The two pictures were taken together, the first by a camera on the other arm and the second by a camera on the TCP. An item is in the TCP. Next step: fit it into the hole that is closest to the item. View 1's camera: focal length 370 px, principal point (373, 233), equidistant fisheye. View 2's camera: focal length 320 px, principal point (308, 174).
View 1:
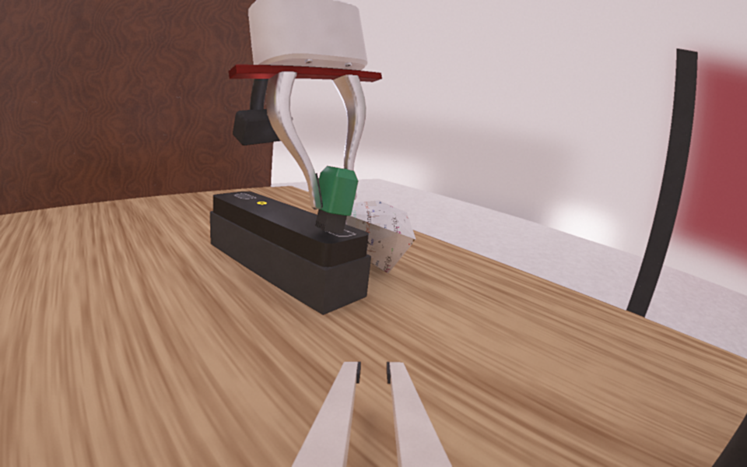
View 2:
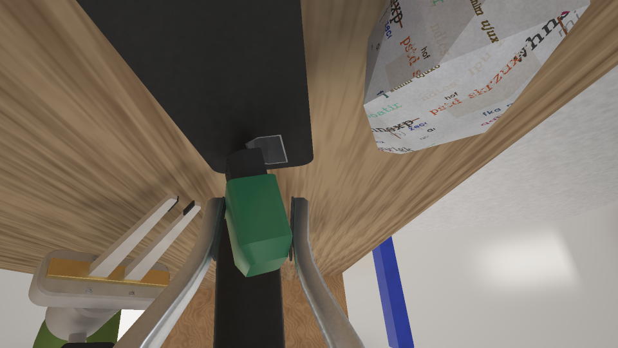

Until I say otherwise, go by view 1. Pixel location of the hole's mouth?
(337, 231)
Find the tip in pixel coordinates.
(327, 229)
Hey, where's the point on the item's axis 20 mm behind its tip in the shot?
(333, 201)
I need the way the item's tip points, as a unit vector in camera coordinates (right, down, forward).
[-0.21, 0.97, 0.14]
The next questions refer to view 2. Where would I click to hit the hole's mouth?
(267, 151)
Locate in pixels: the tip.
(241, 163)
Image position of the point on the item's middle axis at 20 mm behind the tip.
(252, 208)
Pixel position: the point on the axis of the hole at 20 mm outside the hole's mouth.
(269, 197)
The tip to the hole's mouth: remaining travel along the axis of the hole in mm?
3.5 mm
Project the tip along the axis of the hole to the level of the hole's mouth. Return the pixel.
(241, 155)
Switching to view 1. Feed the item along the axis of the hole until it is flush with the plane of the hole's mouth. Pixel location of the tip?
(327, 234)
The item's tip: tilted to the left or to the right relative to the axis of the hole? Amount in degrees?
7° left
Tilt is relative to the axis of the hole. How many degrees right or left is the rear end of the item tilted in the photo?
7° right.
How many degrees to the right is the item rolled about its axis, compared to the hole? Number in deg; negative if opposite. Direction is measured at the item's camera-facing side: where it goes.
-19
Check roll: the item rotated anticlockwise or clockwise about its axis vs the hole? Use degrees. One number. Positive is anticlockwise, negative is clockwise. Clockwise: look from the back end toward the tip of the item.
-19
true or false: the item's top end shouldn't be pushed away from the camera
true
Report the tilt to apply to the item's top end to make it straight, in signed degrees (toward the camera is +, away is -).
+8°
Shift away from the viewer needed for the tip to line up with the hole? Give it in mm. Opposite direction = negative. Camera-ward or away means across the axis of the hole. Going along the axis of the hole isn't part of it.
8.6
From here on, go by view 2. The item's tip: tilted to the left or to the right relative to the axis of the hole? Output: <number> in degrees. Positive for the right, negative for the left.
-10
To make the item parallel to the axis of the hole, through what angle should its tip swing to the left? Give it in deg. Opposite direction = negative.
-10
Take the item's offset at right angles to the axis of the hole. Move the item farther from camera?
No
